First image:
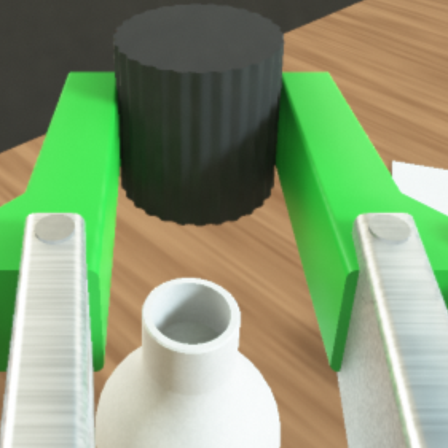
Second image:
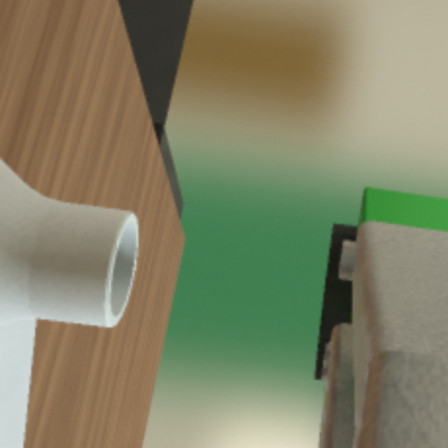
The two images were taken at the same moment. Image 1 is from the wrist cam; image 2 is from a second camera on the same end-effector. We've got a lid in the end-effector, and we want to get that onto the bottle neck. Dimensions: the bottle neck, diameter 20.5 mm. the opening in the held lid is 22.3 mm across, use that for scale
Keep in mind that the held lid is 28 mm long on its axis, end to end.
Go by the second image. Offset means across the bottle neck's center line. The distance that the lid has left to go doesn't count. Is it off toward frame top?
No
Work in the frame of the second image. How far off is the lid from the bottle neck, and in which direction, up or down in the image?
1.0 mm down
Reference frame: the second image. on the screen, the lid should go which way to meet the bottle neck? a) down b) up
b
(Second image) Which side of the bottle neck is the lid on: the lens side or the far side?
the lens side
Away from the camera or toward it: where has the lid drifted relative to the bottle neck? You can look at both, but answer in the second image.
Toward it
